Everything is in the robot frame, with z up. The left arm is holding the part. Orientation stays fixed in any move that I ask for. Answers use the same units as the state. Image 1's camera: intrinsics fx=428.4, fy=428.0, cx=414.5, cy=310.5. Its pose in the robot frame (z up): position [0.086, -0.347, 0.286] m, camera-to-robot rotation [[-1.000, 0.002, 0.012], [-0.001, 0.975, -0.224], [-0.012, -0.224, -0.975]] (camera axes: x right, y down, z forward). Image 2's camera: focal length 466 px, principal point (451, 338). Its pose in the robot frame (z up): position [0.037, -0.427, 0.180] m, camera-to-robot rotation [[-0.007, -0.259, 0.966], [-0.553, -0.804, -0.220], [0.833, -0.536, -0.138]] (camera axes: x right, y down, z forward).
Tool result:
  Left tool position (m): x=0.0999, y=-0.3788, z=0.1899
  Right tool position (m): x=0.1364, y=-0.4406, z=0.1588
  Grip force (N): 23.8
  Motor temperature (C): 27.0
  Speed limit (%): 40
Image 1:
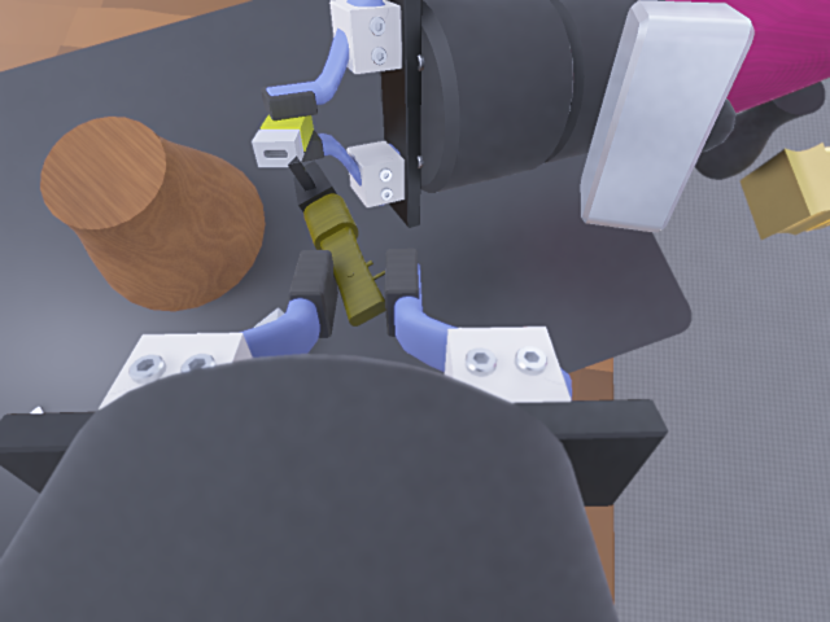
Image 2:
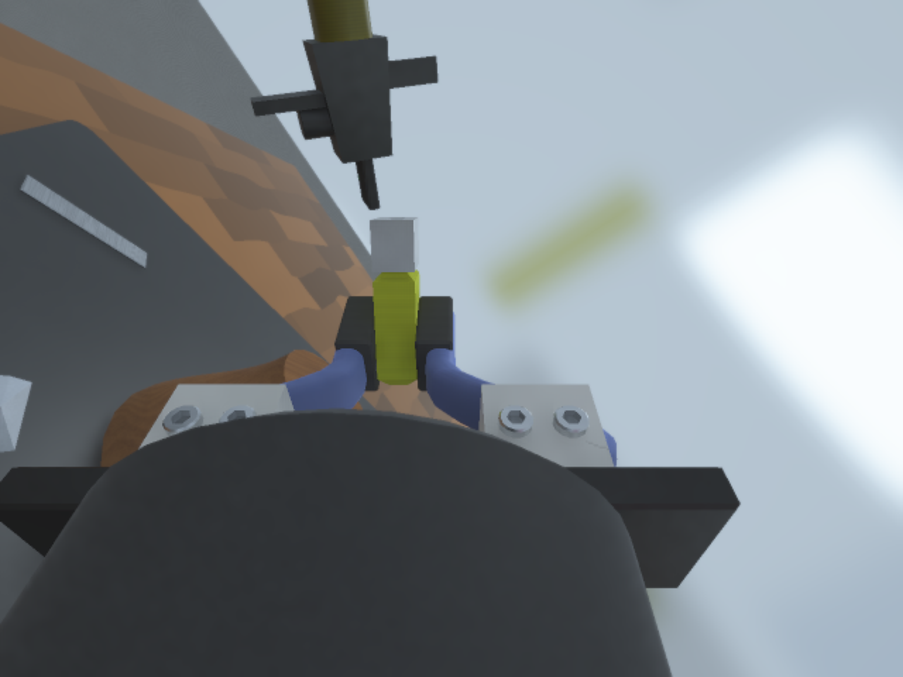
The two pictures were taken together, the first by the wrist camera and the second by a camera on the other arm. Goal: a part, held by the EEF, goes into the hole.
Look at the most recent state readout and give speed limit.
40%

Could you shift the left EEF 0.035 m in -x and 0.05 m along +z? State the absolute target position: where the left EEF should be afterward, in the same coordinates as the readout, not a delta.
x=0.0649, y=-0.3788, z=0.2399
